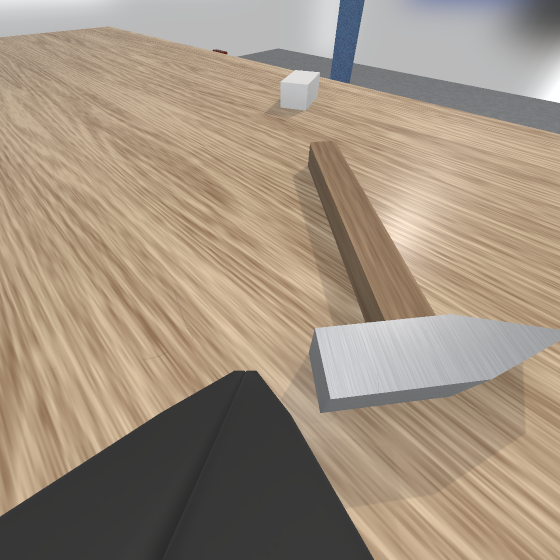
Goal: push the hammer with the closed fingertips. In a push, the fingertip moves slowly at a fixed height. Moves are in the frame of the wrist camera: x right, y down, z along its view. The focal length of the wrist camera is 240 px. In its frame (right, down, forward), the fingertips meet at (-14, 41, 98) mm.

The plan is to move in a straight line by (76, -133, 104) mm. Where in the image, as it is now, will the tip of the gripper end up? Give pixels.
(354, 170)

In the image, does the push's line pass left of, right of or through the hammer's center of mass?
Left of it

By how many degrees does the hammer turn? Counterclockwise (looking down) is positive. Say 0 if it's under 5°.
-13

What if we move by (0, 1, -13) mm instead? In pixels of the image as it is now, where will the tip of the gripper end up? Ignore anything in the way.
(240, 397)

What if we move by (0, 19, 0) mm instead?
(245, 426)
